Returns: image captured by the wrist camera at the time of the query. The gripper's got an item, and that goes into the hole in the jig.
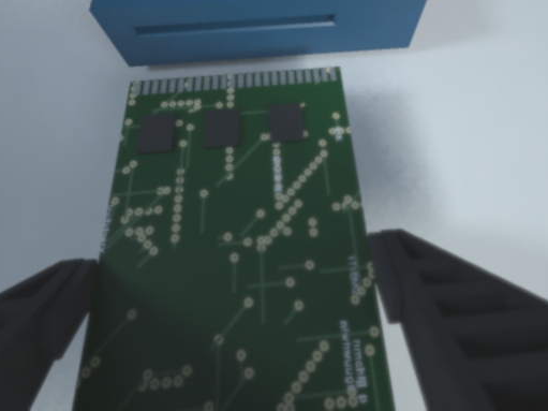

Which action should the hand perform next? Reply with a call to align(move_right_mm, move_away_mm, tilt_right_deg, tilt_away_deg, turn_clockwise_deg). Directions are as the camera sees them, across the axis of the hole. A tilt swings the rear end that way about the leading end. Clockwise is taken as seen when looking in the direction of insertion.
align(-0.5, 0.1, 0, 1, 0)

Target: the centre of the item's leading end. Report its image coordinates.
[237, 75]

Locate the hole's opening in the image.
[235, 26]

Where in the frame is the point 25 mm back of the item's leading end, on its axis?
[236, 175]

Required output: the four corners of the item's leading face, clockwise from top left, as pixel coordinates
[132, 80], [337, 66], [337, 69], [135, 84]

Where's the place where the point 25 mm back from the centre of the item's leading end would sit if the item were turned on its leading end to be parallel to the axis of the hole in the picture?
[236, 176]

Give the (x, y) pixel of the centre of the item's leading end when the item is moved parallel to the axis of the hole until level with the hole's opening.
[237, 25]
